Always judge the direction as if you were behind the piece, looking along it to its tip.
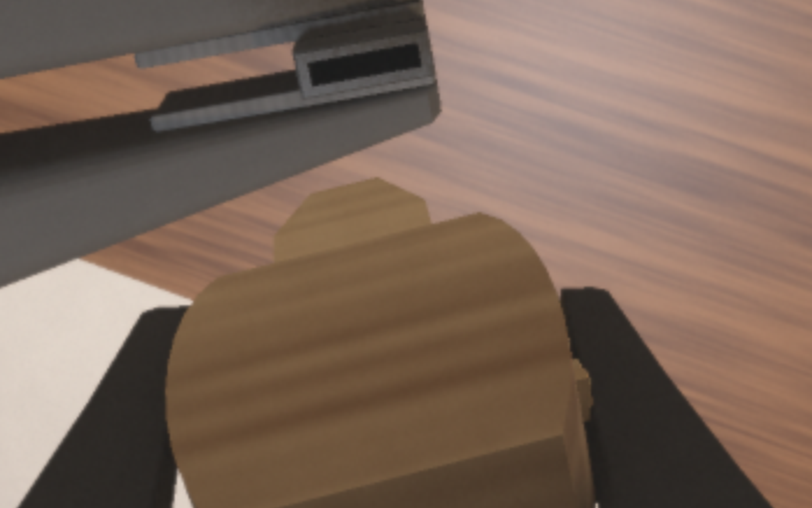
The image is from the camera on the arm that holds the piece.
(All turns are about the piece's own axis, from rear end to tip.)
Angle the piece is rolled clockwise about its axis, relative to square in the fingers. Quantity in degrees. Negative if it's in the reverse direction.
-10.4
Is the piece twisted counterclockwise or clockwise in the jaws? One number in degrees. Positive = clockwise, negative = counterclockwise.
-10.4
